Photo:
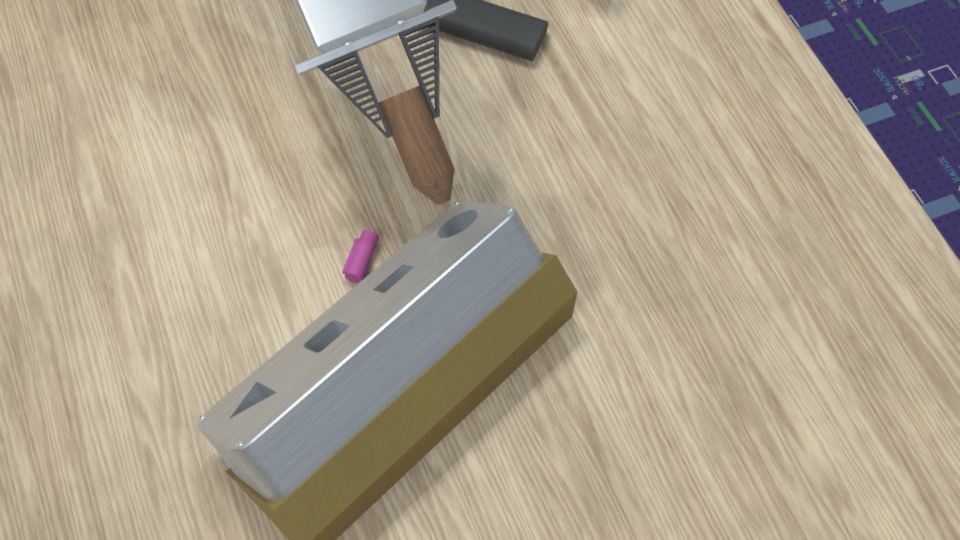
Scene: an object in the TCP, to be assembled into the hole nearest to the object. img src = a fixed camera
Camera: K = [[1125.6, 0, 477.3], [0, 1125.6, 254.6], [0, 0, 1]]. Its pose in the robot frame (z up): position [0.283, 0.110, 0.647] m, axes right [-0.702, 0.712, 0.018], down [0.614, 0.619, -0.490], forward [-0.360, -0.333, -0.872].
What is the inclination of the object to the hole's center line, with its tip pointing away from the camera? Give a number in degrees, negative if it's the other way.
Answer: -14.4
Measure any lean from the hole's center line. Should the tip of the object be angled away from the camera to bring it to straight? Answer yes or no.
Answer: yes
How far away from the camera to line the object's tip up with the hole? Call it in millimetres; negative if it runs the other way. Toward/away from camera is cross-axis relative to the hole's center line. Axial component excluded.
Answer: -10
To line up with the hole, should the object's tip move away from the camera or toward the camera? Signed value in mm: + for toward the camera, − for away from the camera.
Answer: 10
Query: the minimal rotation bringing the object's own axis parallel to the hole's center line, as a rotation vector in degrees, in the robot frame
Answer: [-10, 10, 10]
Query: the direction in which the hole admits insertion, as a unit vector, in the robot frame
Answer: [0.00, 0.70, -0.72]
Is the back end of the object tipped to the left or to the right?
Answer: right
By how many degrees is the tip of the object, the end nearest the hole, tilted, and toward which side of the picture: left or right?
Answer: 9.2° to the left
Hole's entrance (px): (457, 224)
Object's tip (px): (444, 202)
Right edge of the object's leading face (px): (450, 199)
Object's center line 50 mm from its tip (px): (413, 127)
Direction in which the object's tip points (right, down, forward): [0.38, 0.91, 0.15]
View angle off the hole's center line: 68.9°
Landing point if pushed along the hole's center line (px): (454, 219)
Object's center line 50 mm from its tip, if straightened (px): (403, 135)
